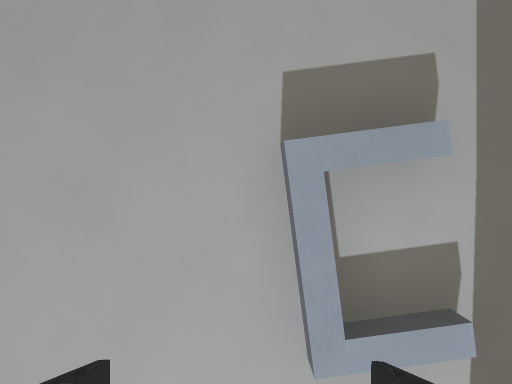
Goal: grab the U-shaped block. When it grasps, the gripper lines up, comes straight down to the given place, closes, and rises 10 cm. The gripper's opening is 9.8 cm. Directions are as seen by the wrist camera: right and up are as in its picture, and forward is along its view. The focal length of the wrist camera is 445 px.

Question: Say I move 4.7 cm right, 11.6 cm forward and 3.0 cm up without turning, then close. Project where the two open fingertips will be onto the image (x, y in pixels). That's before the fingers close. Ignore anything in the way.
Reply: [244, 253] and [397, 255]

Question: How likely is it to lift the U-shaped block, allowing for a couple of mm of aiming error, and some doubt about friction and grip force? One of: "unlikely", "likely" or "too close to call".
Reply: likely

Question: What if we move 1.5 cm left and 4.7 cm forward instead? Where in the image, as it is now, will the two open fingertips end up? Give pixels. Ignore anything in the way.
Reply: [110, 335] and [314, 337]
